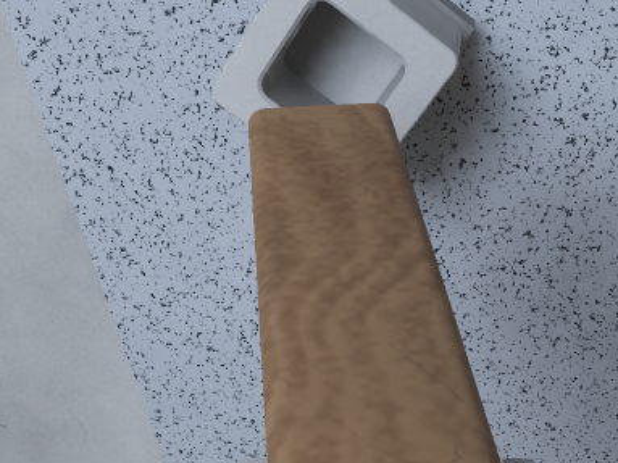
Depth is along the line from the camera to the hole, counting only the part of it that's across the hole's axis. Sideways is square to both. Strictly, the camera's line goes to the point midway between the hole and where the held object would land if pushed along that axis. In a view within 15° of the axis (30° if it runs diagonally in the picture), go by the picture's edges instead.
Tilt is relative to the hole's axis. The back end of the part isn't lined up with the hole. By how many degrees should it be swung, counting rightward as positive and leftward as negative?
-16°

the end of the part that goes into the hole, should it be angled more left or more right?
right

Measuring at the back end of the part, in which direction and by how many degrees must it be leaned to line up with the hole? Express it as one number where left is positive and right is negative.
+16°

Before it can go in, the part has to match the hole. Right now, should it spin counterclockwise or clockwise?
clockwise

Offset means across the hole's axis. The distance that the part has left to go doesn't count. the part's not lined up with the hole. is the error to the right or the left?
to the right

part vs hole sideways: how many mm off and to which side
6.0 mm, right

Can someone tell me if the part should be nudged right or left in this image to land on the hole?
It should be nudged left.
